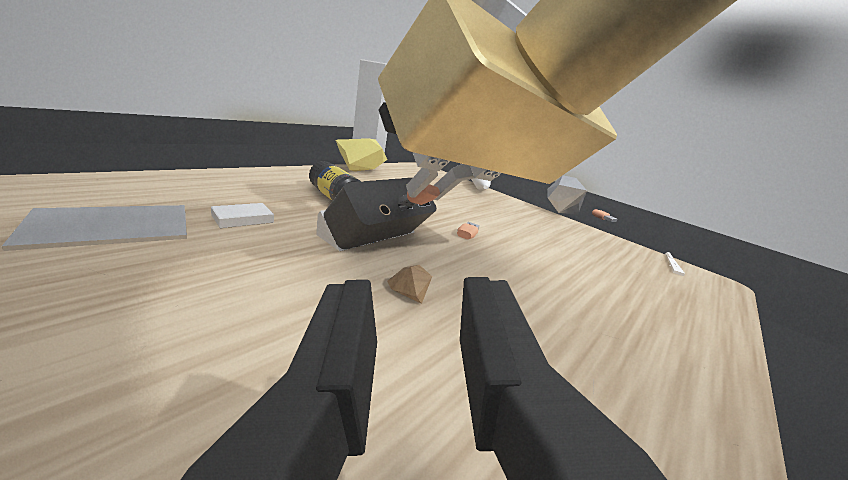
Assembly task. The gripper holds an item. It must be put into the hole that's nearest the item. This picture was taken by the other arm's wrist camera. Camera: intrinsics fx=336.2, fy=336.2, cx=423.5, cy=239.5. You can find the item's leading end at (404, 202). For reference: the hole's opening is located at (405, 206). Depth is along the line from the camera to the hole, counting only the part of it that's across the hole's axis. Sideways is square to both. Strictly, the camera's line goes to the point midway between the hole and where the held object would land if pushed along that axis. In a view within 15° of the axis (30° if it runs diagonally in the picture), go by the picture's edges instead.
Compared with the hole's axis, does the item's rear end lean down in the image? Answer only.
Yes
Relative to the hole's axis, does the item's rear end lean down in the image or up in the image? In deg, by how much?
15° down
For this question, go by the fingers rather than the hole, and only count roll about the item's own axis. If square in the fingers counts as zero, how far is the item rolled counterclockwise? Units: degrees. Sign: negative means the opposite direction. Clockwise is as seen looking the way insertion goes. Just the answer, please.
-8
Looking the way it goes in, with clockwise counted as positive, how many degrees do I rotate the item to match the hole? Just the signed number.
-20
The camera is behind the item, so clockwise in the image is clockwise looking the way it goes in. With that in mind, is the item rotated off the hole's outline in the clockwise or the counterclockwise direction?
It's rotated off in the clockwise direction.
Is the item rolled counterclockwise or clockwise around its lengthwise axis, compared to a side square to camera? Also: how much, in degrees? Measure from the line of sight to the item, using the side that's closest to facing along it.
30° clockwise
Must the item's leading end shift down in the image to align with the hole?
Yes
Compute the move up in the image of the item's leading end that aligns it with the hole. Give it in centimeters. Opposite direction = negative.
-0.25
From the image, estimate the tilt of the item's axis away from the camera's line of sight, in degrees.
44
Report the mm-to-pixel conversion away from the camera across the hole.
0.9
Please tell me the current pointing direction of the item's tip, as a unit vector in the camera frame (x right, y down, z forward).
[-0.68, 0.20, 0.71]
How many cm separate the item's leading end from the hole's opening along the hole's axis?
0.11 cm
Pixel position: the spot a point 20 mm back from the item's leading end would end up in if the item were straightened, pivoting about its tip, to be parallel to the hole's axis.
(420, 187)
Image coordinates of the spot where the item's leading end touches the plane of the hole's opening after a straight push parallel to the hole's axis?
(403, 203)
